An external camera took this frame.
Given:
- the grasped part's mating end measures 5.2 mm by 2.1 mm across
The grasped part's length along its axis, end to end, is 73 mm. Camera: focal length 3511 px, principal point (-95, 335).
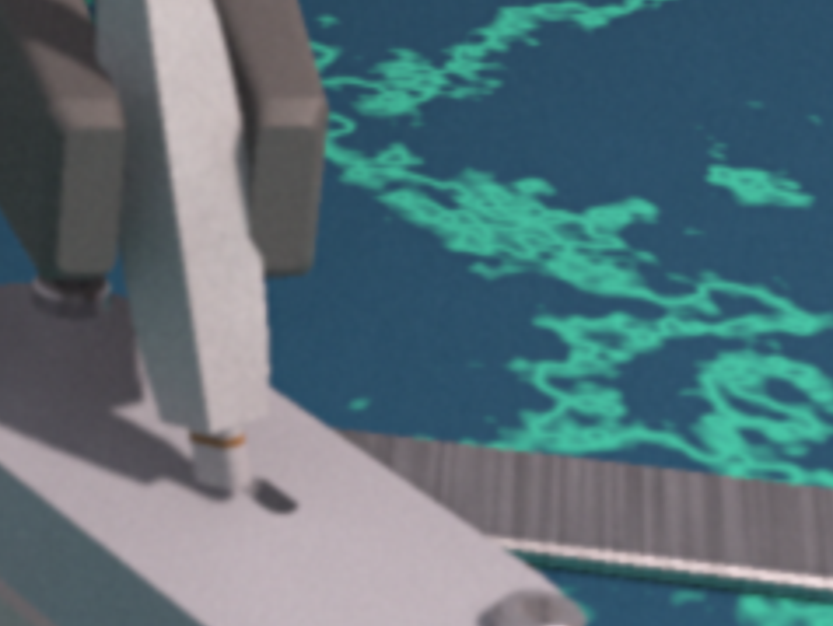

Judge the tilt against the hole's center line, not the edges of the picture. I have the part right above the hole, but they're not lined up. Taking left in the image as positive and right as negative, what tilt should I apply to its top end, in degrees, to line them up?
-13.3°

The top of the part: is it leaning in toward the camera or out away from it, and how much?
Out away from the camera, 11.8 degrees

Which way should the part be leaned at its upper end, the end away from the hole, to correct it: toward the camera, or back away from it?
Toward the camera

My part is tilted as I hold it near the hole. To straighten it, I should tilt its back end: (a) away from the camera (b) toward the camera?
b

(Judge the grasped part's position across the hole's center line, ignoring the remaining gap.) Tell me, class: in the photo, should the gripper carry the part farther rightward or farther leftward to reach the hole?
It should carry it farther rightward.

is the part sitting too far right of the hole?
no
